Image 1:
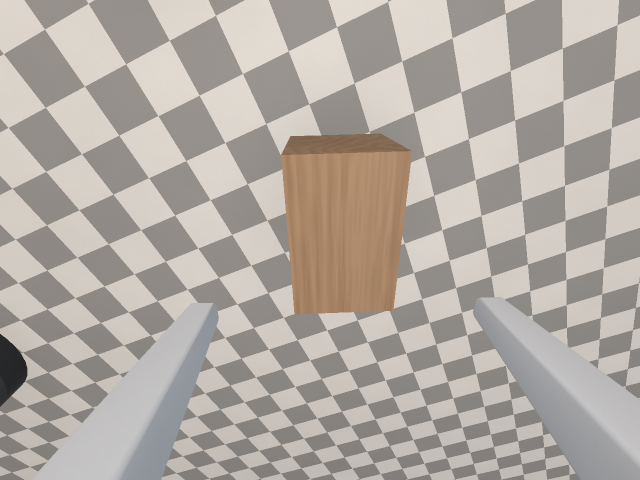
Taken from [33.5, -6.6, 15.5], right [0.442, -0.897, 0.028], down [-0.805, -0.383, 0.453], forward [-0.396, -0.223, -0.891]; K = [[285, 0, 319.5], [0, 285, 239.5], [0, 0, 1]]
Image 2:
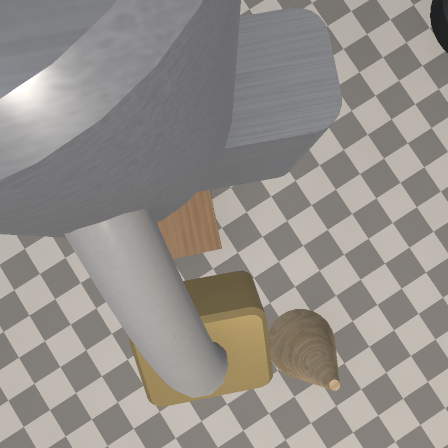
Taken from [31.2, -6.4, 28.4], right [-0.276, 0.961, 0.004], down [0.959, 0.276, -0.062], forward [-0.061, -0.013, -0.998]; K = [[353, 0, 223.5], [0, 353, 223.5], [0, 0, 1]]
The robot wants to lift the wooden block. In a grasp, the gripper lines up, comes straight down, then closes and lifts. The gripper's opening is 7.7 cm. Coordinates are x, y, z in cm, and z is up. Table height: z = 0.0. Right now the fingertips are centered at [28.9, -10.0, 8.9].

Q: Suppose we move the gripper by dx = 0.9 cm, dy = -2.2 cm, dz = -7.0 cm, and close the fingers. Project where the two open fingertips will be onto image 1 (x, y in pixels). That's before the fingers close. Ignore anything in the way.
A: [303, 221] and [450, 219]

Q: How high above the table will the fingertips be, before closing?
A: 1.9 cm

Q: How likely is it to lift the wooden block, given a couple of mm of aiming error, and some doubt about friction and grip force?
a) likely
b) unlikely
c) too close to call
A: b

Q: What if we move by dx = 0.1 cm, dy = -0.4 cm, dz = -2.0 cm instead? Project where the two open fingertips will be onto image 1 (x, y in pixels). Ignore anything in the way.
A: [244, 276] and [456, 272]

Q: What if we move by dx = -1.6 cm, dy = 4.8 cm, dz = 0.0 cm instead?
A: [34, 296] and [309, 291]

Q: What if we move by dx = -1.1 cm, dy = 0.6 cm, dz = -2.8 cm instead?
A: [215, 278] and [409, 275]

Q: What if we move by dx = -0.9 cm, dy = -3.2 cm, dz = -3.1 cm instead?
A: [303, 301] and [479, 297]

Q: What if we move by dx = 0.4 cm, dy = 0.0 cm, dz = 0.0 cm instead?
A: [221, 300] and [483, 295]

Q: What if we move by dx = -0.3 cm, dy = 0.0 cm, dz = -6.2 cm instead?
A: [252, 229] and [407, 227]

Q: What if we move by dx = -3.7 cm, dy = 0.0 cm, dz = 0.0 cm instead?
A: [185, 386] and [405, 381]
